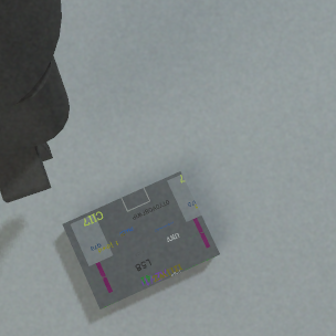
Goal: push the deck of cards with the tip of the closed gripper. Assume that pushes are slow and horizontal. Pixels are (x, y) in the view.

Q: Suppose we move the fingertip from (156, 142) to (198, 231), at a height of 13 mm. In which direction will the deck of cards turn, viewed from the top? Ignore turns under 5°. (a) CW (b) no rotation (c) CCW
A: a
